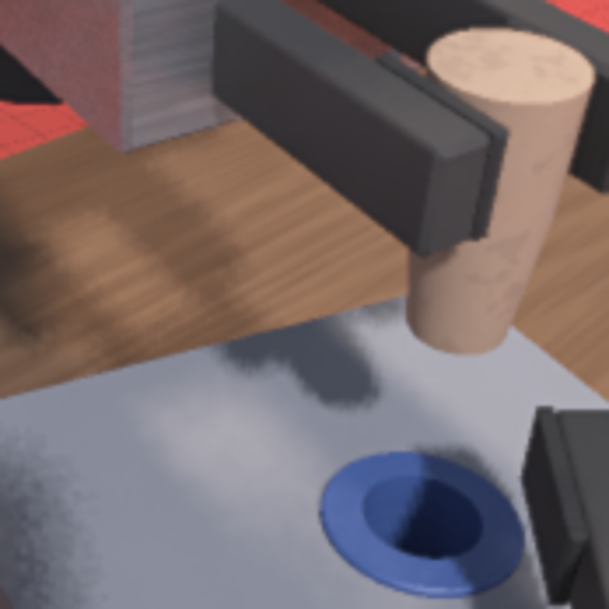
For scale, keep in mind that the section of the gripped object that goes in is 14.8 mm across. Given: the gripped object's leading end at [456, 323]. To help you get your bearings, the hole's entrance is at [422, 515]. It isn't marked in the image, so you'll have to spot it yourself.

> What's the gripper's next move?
Tilt the gripped object's top 5° further from the camera, pivoting on its tip. Shift the gripped object 1.2 mm to the right. Then push it straight in.
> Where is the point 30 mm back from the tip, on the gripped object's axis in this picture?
[506, 80]
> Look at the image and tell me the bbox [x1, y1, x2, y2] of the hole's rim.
[362, 475, 483, 559]
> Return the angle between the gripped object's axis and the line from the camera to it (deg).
53°
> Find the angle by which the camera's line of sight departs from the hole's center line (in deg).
49°
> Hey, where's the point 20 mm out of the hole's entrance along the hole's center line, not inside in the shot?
[452, 388]
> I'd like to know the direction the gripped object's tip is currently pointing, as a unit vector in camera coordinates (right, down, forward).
[-0.02, 0.79, 0.62]
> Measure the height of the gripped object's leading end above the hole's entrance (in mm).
28.9 mm
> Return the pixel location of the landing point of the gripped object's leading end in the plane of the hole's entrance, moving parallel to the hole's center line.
[412, 514]
